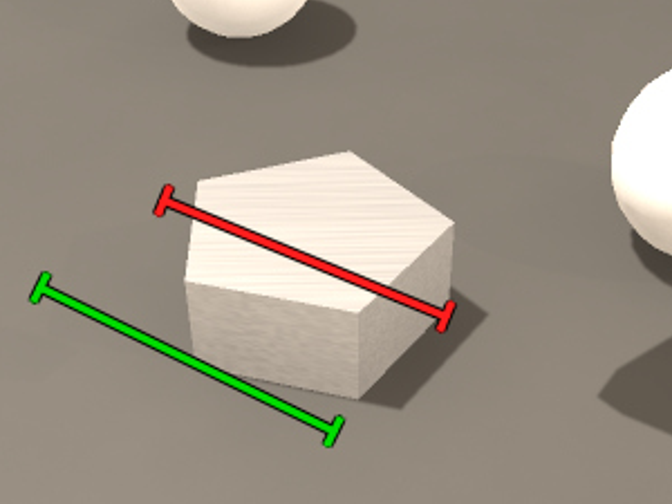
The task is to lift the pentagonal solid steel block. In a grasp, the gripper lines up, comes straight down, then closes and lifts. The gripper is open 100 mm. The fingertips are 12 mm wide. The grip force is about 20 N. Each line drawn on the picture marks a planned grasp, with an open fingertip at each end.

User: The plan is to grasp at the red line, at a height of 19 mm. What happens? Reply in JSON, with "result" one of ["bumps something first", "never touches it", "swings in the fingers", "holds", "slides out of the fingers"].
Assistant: {"result": "holds"}
